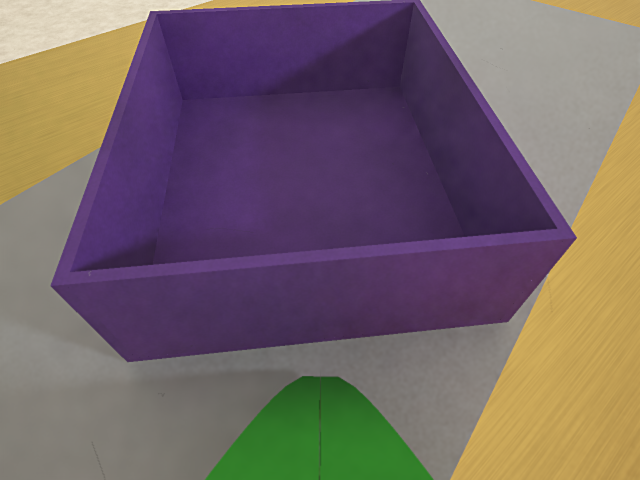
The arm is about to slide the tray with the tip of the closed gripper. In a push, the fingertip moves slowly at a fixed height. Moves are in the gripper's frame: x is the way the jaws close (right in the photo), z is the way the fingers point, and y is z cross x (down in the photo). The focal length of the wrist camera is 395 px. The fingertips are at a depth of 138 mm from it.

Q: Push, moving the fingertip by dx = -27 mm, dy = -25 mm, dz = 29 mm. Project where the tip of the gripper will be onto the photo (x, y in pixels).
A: (253, 291)

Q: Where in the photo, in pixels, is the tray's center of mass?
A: (303, 158)

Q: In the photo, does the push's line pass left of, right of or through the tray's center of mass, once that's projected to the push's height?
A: Left of it

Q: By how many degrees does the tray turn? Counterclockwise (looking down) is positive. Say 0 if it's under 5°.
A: -9
